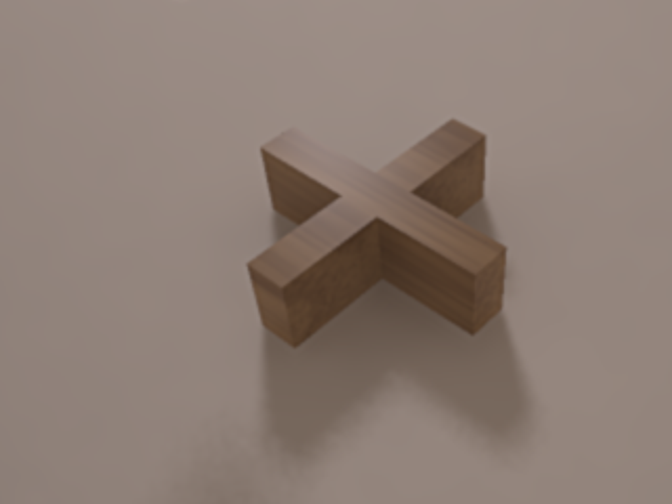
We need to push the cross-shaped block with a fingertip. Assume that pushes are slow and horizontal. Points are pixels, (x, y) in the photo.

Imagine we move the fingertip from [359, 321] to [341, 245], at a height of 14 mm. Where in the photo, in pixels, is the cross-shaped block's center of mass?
[378, 226]

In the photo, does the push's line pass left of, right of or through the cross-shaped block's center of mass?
Left of it

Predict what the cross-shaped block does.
It slides, and turns clockwise by about 25° (seen from above).
